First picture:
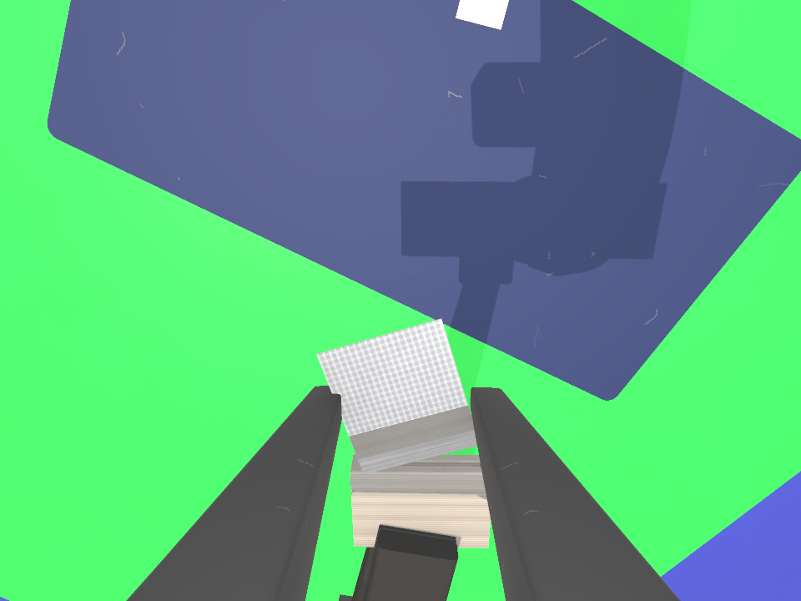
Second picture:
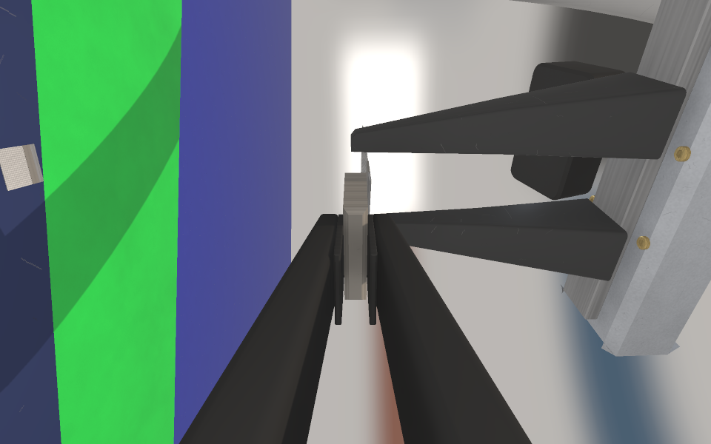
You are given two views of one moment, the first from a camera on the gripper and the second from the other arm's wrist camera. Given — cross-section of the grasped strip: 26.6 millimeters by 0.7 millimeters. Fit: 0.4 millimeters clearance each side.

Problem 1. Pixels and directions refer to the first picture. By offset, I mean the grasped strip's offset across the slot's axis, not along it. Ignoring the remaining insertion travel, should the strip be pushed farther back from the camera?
Yes.

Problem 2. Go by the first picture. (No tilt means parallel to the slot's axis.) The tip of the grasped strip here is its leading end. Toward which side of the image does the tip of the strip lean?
Right

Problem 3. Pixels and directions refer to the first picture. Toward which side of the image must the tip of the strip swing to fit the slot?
Left

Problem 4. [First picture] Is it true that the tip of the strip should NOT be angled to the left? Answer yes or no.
no

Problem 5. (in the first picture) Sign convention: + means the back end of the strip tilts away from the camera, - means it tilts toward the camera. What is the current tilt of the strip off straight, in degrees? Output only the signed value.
+4
